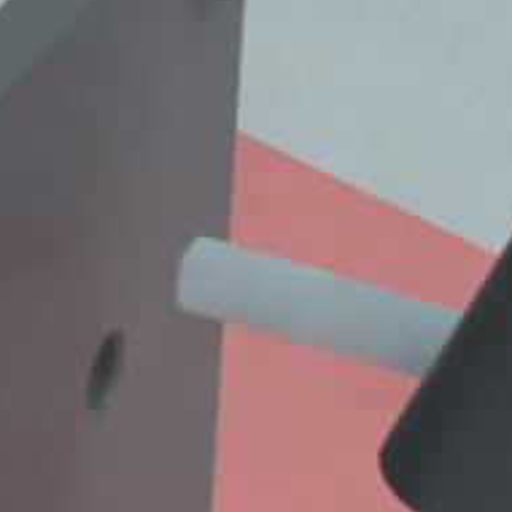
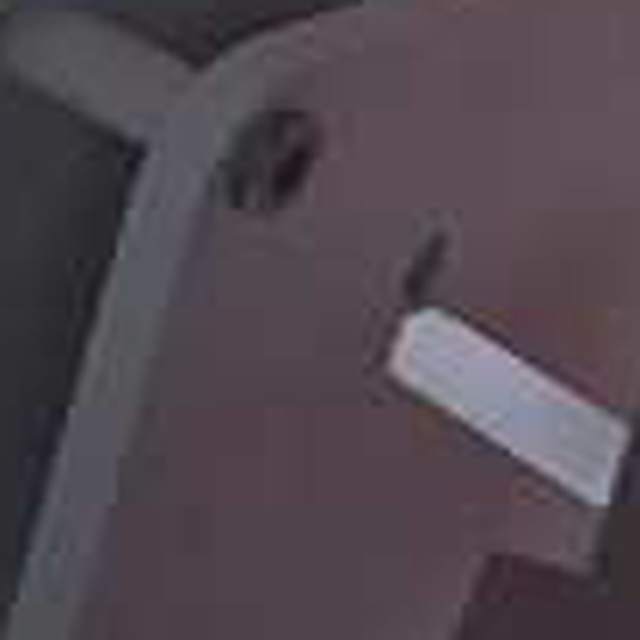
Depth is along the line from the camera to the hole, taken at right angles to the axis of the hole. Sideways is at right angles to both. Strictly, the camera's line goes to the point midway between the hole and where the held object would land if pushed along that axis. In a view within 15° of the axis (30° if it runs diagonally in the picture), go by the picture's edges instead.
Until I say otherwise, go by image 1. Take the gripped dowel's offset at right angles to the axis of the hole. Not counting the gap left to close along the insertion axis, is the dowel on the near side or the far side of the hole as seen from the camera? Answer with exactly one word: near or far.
near
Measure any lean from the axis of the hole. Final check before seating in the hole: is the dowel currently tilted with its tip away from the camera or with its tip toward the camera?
It is tilted with its tip 2.5° away from the camera.
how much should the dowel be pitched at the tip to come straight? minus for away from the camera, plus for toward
+2.5°
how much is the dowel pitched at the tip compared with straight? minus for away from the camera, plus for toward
-2.5°
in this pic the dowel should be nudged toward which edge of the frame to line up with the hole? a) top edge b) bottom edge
b
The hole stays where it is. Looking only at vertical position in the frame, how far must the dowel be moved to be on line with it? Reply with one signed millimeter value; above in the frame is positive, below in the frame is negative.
-7.4 mm
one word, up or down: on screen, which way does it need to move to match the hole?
down
